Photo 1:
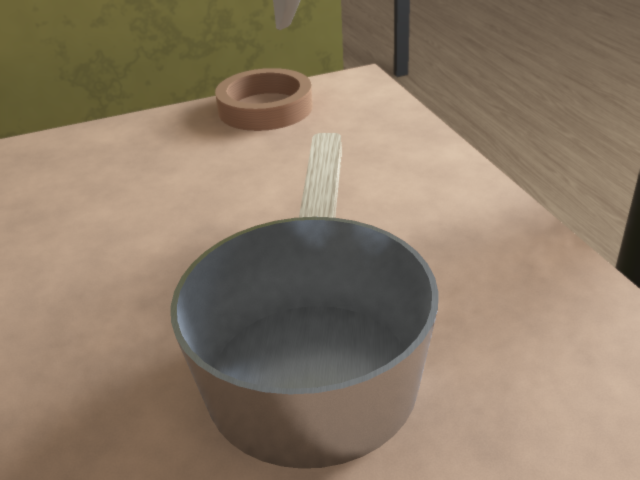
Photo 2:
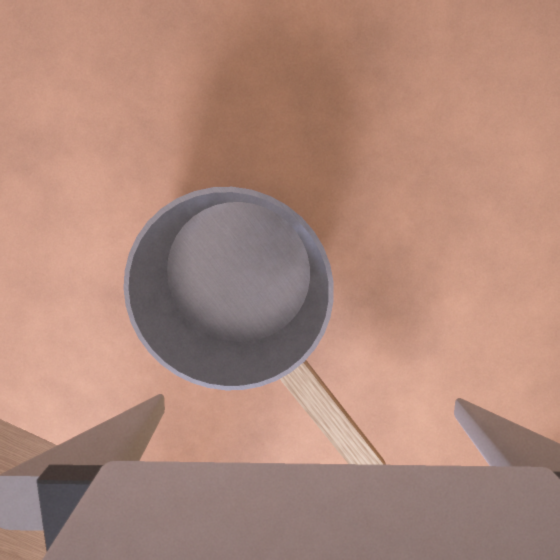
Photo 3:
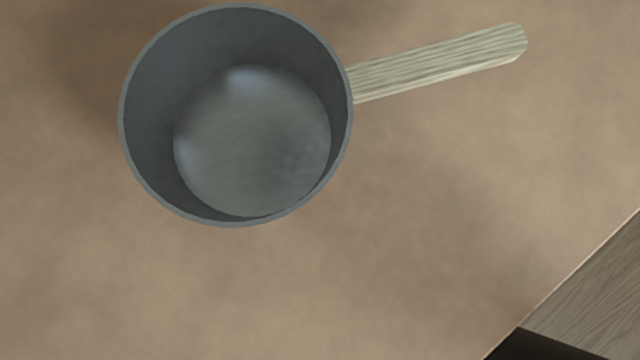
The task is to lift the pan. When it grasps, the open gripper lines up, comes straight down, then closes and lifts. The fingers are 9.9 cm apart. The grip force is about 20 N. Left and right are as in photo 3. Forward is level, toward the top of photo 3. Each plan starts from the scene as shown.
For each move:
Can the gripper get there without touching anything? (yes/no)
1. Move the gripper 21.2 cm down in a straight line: no
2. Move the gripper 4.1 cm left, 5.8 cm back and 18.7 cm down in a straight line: no
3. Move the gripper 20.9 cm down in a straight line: no
